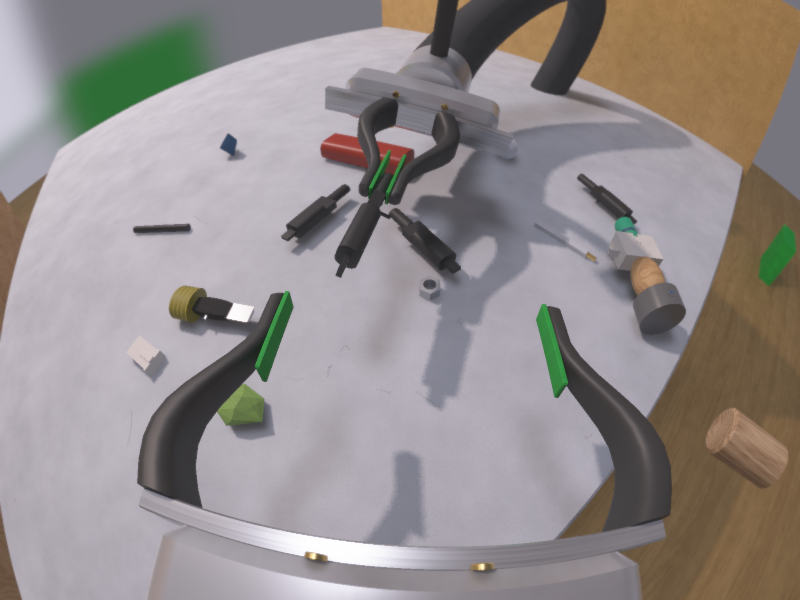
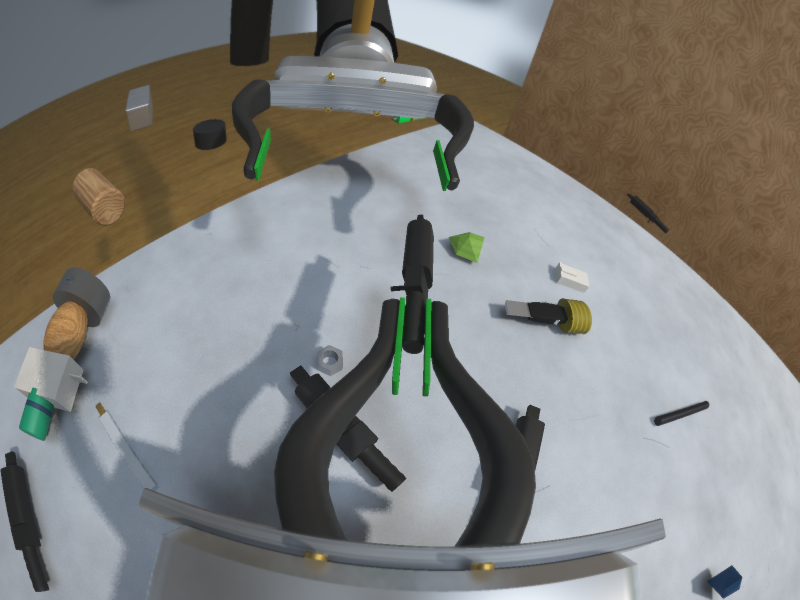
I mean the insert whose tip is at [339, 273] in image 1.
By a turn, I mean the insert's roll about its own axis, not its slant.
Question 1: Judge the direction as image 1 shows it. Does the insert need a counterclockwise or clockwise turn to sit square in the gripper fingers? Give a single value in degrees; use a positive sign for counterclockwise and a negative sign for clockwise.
12
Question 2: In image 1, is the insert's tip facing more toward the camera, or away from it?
Toward
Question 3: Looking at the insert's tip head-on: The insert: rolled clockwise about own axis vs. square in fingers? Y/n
Yes
